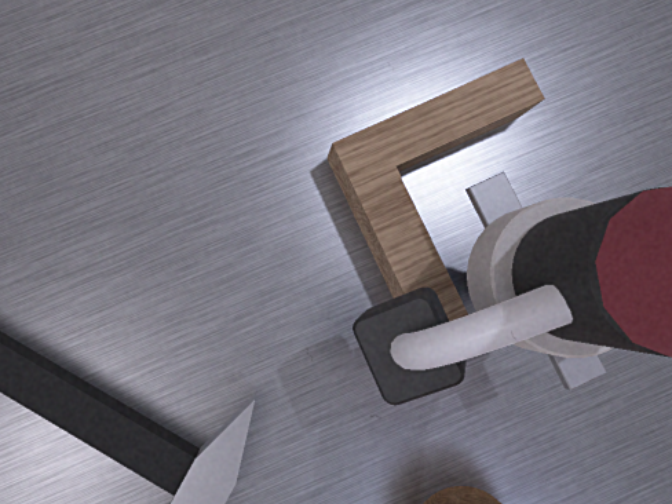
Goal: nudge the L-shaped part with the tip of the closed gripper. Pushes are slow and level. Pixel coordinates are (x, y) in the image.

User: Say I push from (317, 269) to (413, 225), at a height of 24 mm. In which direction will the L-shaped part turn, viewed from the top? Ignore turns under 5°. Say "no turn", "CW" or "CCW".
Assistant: CCW
